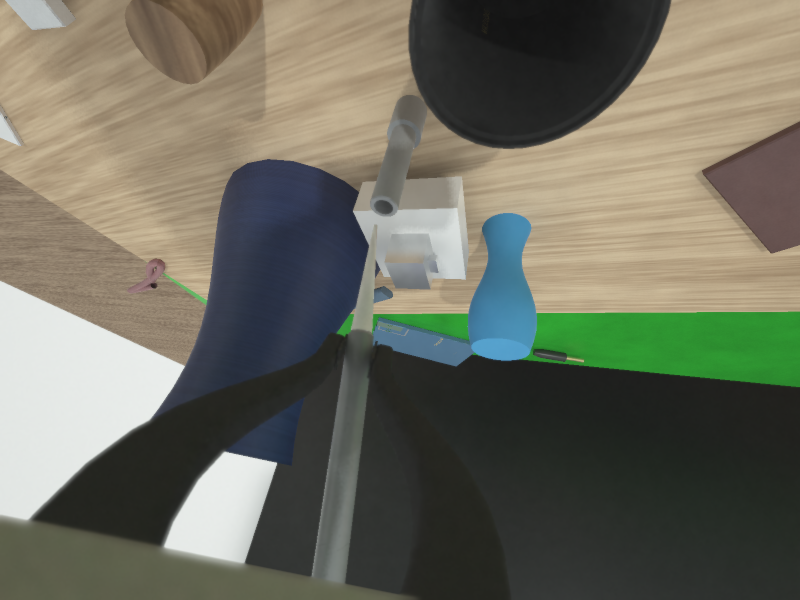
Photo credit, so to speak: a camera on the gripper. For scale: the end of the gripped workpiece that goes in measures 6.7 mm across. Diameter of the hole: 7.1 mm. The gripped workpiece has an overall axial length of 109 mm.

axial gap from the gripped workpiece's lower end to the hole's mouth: 8.1 mm
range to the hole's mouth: 13.0 cm
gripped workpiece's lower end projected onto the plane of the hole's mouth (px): (380, 208)
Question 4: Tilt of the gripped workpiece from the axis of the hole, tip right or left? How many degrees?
7° left
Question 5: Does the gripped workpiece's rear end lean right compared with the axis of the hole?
yes
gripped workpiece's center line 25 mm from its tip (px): (367, 288)
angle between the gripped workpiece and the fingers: 55°
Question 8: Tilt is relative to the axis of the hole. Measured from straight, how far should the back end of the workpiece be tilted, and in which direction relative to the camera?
4°, toward the camera
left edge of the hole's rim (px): (374, 204)
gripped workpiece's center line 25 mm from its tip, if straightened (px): (358, 284)
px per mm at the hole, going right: 2.8
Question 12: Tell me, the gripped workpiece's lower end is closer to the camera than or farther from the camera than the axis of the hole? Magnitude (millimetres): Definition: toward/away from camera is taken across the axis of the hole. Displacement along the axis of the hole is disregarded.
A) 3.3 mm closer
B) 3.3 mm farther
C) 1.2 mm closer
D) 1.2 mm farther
D
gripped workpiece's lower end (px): (375, 225)
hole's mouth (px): (383, 207)
